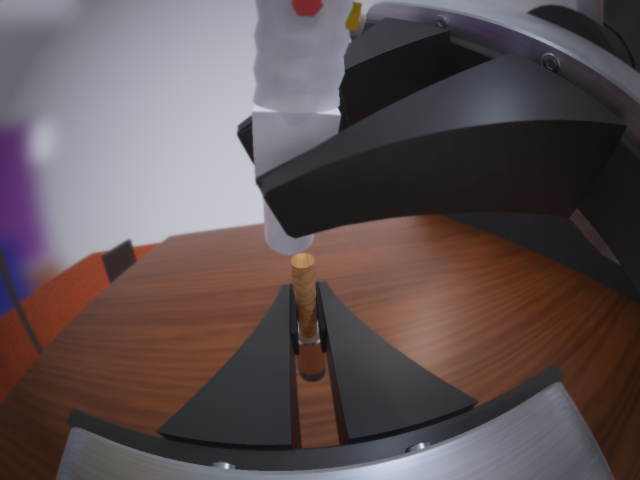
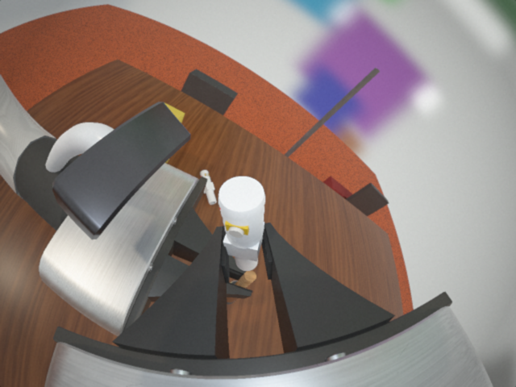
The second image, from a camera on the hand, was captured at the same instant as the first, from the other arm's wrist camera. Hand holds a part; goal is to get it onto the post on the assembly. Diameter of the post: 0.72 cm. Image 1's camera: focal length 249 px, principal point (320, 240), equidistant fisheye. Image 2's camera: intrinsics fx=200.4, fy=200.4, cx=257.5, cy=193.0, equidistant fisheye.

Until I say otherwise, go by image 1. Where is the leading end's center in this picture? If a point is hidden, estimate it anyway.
(289, 236)
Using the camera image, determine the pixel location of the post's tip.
(302, 260)
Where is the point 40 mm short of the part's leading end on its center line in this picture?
(299, 63)
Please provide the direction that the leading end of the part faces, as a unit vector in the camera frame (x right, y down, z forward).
[-0.11, 0.65, 0.75]
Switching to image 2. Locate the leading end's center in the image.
(246, 260)
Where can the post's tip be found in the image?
(250, 275)
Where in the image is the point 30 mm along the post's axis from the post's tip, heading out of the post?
(268, 257)
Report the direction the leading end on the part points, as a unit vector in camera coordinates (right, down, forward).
[-0.02, 0.62, 0.78]
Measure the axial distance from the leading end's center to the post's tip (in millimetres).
13 mm
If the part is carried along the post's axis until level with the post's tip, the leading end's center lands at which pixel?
(240, 268)
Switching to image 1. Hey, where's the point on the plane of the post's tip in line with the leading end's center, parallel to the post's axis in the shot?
(293, 275)
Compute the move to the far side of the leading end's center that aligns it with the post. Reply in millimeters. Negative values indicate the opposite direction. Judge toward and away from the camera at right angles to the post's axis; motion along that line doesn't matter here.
+7
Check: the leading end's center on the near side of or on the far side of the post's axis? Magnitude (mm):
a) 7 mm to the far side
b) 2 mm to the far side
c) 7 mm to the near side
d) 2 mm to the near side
c
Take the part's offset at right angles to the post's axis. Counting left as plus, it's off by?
3 mm
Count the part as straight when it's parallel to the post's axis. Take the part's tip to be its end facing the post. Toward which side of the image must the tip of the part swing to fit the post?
Right
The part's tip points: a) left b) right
a
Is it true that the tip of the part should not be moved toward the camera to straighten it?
No
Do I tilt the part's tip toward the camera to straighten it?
Yes.
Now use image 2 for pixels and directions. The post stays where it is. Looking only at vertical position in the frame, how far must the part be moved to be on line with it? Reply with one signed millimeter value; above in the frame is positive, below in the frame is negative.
-4 mm
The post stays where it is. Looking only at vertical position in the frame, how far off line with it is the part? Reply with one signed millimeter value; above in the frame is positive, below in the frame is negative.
+4 mm
